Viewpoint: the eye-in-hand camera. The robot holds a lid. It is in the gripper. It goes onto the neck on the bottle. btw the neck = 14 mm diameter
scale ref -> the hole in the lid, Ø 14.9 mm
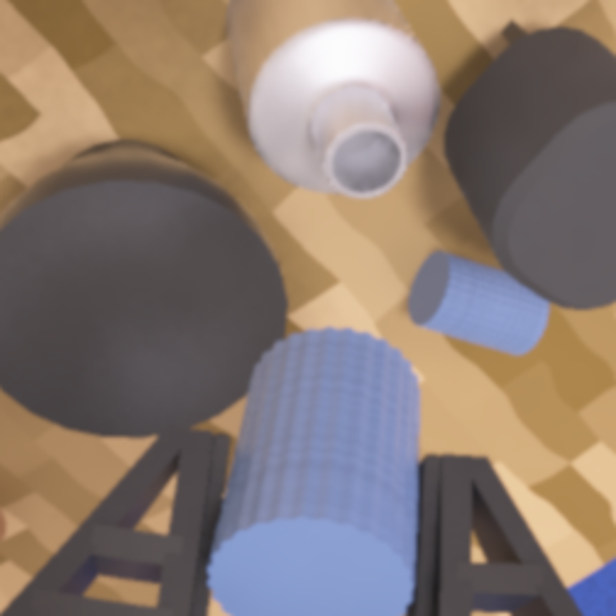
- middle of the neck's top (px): (366, 162)
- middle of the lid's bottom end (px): (335, 393)
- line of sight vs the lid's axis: 39.8°
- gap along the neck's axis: 67.2 mm
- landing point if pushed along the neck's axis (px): (265, 123)
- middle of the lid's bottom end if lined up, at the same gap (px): (475, 432)
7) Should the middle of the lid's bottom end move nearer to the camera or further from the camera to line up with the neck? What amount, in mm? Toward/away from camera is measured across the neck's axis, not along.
further, 12.8 mm
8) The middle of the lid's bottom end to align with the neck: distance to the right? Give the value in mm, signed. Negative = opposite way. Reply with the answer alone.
13.4
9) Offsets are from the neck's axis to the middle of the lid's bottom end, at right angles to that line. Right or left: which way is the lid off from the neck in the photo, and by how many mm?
Left, 13.4 mm
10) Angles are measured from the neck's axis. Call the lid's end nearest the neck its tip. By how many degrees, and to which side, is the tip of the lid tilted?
13.0° to the right
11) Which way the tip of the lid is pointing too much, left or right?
It points too much to the right.
